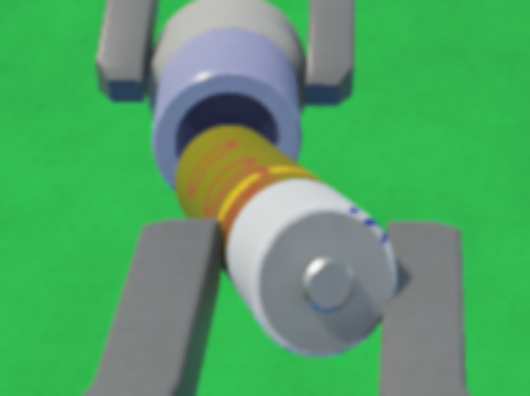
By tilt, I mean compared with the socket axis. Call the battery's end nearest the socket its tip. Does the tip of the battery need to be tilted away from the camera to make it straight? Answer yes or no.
no
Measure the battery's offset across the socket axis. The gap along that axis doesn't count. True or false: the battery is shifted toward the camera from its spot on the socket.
True
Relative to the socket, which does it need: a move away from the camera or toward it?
away
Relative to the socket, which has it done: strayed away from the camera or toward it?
toward
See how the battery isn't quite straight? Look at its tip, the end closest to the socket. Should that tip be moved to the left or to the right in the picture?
Right
